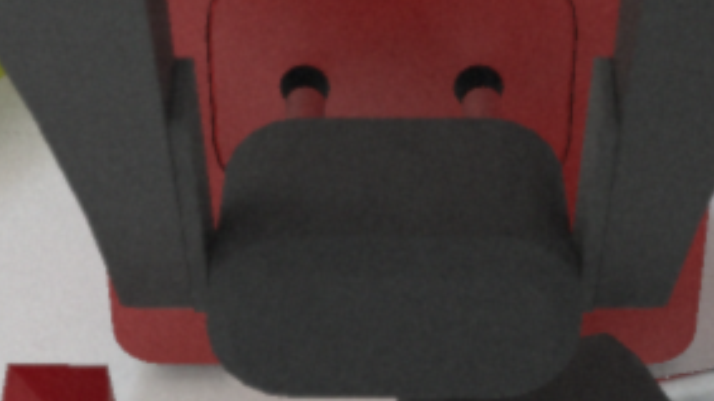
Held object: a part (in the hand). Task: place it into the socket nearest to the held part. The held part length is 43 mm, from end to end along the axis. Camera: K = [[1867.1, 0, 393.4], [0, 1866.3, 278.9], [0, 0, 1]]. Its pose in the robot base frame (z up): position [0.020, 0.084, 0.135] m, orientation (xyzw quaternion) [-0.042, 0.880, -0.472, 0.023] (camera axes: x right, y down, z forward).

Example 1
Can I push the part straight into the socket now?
Yes. It's lined up and straight, so guide it straight in.

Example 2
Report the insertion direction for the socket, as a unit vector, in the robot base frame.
[0.09, -1.00, 0.00]

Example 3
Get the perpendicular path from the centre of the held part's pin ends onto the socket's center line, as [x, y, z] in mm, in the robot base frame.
[0.3, 0.0, 0.1]

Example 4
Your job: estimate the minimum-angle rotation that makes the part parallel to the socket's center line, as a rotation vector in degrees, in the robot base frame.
[0, 0, 0]

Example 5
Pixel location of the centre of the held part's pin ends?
(393, 103)

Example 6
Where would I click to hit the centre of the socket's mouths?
(391, 87)

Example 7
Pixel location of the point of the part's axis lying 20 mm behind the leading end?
(393, 199)

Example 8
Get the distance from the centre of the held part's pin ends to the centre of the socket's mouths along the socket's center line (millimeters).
3.5 mm

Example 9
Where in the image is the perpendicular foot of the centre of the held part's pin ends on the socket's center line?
(391, 102)

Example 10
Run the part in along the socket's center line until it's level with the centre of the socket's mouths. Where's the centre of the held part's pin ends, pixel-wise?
(393, 88)

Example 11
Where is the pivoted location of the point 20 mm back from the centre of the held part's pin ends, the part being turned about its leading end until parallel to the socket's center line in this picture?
(393, 199)
